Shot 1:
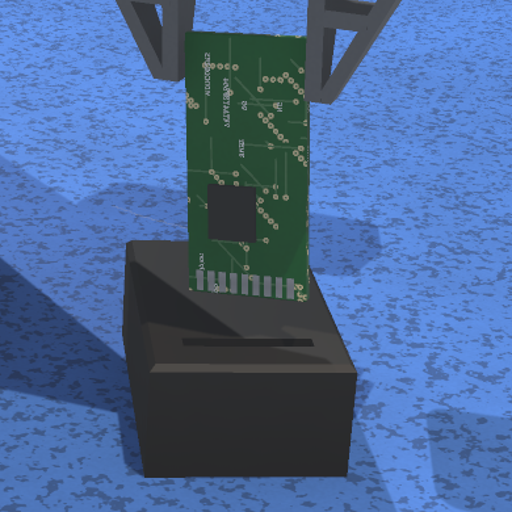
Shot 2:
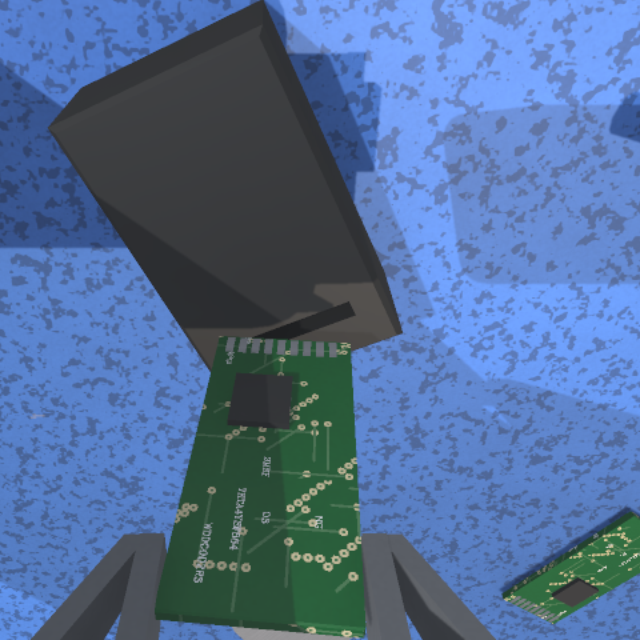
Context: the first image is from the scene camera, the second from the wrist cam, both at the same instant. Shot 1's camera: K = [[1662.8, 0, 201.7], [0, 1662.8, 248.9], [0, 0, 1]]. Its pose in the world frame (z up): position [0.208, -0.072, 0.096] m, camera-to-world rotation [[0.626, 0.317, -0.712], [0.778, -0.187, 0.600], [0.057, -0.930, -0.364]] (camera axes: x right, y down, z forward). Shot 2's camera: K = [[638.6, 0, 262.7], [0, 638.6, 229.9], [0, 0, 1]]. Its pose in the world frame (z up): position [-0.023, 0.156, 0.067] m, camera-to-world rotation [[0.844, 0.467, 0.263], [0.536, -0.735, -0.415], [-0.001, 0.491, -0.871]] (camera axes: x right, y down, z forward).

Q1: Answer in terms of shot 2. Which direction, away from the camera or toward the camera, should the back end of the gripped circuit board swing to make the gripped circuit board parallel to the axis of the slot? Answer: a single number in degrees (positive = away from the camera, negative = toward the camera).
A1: 2
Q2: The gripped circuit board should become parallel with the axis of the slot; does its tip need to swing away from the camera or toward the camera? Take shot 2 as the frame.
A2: toward
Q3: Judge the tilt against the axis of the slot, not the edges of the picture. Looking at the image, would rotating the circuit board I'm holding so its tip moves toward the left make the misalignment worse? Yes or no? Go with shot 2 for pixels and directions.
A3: No
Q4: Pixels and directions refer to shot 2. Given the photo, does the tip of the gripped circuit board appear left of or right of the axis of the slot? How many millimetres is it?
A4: left, 1 mm
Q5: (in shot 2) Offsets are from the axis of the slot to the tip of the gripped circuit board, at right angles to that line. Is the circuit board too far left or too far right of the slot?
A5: left
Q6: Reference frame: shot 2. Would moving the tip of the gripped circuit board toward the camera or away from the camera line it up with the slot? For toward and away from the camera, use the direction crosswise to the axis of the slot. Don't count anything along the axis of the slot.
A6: away
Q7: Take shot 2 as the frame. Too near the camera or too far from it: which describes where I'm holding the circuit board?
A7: Too near the camera.
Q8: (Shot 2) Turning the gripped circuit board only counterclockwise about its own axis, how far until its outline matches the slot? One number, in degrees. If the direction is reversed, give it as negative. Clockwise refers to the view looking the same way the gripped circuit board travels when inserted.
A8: 25
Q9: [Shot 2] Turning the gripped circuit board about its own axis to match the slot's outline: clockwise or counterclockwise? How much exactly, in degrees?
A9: counterclockwise, 25°
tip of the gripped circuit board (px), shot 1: x=248, y=295
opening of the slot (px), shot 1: x=248, y=342
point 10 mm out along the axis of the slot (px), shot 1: x=252, y=288
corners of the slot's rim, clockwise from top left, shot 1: x=181, y=338, x=311, y=339, x=314, y=346, x=183, y=346
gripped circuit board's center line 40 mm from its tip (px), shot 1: x=246, y=63
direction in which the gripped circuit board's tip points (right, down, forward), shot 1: [0.01, 0.95, 0.31]
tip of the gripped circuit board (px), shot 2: x=284, y=342
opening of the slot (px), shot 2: x=291, y=330
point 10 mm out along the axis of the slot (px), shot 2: x=294, y=370
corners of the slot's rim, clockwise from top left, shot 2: x=229, y=345, x=349, y=301, x=355, y=315, x=237, y=358
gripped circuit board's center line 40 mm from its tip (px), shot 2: x=262, y=579
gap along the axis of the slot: 7 mm
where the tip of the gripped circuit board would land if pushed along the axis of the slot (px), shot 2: x=283, y=315
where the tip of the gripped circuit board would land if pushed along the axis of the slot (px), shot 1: x=245, y=333
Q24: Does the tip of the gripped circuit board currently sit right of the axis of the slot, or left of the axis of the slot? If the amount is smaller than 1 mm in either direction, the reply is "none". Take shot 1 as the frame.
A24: none
